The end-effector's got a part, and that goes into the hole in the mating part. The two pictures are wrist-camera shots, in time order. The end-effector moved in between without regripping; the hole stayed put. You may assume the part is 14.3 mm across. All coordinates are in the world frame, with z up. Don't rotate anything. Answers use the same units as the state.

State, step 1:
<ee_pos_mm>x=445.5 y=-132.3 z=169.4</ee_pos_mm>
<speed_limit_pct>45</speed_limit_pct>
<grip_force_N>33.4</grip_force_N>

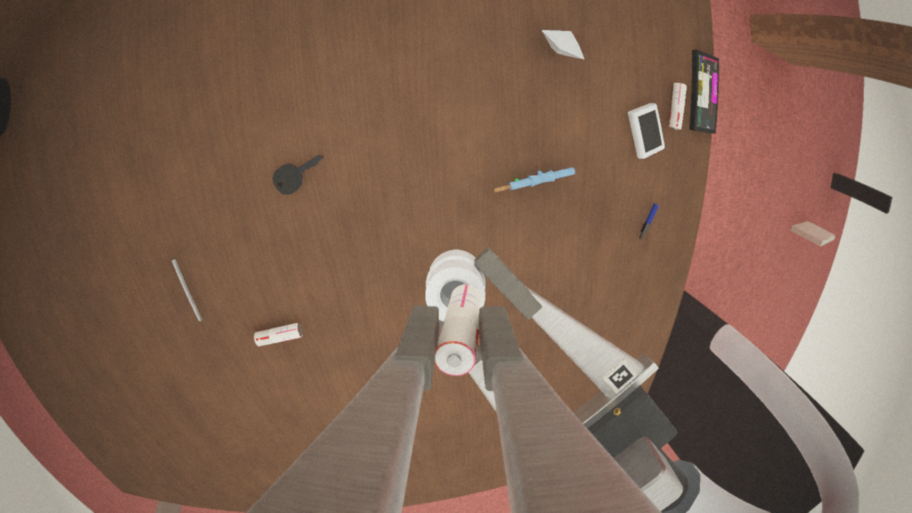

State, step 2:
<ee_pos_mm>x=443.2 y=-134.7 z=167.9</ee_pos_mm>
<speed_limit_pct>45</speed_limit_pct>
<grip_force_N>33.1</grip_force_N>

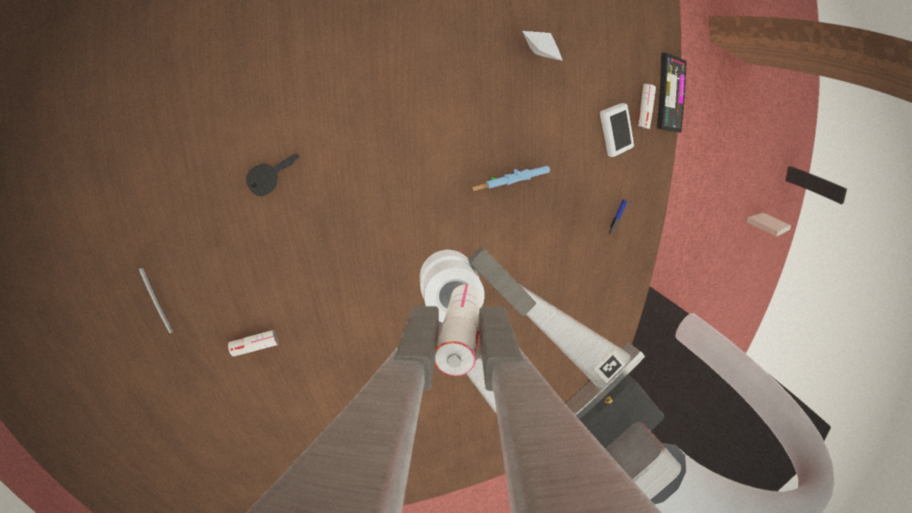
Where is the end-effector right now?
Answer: x=443.2 y=-134.7 z=167.9
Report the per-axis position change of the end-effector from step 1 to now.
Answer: x=-2.3 y=-2.4 z=-1.5
